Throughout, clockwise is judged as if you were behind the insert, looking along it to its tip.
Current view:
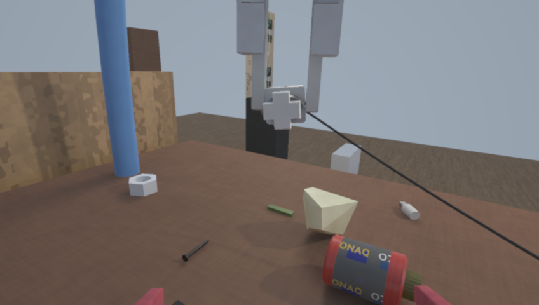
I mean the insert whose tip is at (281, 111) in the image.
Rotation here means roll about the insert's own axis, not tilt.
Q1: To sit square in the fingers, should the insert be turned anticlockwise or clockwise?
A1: Anticlockwise
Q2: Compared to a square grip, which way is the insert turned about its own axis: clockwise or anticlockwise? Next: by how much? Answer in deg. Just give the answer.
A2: 6° clockwise
